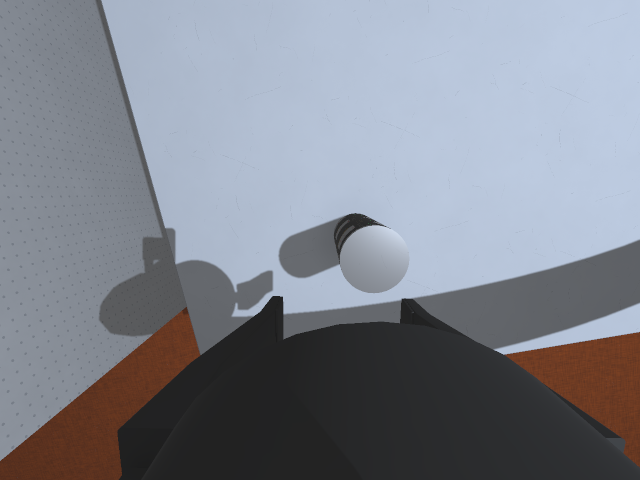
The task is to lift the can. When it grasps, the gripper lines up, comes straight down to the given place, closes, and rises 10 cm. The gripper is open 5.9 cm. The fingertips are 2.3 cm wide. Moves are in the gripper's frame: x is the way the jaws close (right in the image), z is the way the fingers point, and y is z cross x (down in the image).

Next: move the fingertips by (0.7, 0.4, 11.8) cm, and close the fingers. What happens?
A finger hits the can on the way in.

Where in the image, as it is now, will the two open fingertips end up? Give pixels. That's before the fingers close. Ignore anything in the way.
(309, 267) and (373, 268)

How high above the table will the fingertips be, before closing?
9.3 cm

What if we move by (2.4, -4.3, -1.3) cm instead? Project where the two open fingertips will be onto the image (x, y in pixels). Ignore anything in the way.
(334, 238) and (469, 240)

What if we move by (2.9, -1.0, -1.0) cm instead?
(342, 308) and (470, 310)

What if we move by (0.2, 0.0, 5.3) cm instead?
(296, 285) and (382, 286)

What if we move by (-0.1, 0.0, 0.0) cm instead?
(282, 318) and (398, 320)

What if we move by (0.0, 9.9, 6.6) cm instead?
(295, 401) and (371, 402)

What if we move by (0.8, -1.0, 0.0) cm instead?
(299, 300) and (417, 302)

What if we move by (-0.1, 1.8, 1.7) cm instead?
(286, 335) and (389, 337)

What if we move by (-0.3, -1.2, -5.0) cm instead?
(252, 347) and (432, 351)
